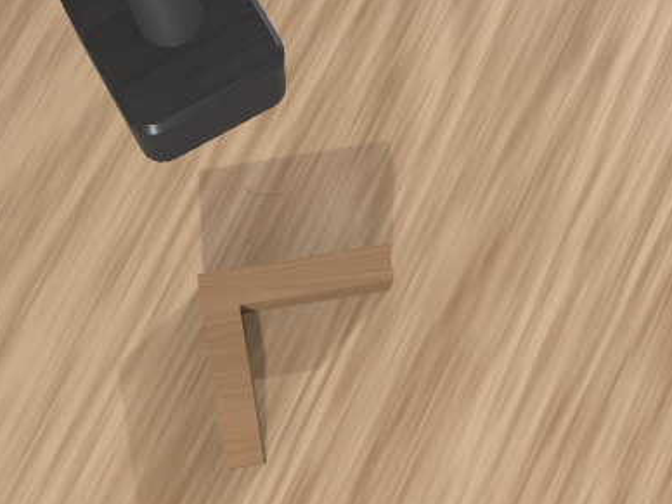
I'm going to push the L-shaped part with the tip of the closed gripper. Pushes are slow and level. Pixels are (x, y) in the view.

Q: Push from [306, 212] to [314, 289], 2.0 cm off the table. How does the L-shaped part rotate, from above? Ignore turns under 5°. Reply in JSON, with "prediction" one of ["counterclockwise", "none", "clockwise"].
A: {"prediction": "clockwise"}
